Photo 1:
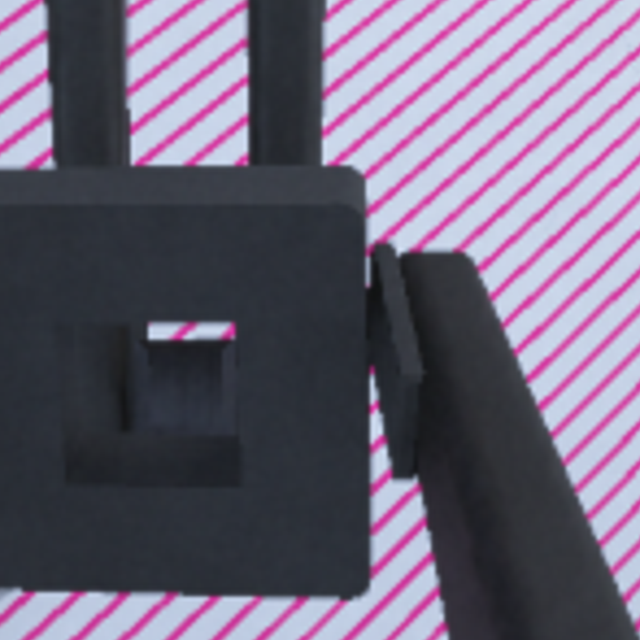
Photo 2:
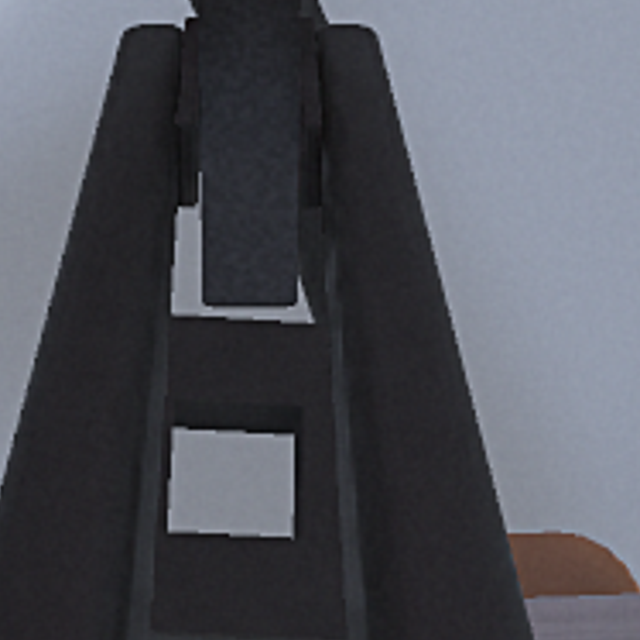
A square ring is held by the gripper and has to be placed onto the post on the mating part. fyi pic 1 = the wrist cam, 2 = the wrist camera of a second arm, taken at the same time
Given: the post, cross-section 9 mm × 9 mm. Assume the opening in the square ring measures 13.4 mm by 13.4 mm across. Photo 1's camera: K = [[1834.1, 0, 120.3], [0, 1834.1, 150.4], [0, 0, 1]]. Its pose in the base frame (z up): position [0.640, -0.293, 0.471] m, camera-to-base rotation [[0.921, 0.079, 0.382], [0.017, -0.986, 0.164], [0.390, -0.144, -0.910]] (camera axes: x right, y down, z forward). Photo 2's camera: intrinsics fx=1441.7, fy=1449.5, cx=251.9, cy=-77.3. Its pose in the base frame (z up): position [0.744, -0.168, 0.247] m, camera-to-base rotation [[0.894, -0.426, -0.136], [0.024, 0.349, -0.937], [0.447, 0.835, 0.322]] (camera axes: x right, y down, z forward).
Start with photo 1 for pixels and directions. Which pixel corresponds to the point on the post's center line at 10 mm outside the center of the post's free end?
(182, 379)

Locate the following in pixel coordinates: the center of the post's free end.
(185, 387)

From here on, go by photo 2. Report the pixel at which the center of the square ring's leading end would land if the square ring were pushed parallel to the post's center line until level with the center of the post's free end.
(236, 294)

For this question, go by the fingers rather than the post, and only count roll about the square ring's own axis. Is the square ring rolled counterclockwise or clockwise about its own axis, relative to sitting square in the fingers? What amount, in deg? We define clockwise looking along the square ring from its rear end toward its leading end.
3 degrees counterclockwise

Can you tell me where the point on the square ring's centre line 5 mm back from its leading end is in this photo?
(233, 483)

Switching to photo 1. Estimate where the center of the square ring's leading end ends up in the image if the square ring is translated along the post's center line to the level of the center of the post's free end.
(171, 376)

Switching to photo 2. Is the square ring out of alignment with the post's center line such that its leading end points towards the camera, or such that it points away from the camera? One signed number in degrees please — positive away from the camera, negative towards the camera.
-31

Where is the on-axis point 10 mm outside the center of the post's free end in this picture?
(249, 376)

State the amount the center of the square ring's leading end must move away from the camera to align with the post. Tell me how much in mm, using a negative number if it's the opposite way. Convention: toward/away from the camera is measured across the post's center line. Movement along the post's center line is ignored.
1

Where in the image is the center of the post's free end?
(249, 289)

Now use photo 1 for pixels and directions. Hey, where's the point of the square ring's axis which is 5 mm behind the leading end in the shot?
(154, 387)

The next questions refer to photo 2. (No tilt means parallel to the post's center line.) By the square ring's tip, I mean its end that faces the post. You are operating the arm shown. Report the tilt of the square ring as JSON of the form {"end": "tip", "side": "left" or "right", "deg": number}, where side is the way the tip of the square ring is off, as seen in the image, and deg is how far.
{"end": "tip", "side": "right", "deg": 5}

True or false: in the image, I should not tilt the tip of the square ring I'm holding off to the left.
False

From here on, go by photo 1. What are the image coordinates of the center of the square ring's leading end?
(162, 358)

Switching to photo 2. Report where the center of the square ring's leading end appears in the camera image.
(237, 466)

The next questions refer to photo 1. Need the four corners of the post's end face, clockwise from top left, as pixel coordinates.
(149, 351), (222, 350), (223, 424), (149, 425)

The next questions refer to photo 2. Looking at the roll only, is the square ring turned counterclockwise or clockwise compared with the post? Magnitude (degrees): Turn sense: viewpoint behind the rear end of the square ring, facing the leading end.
0 degrees
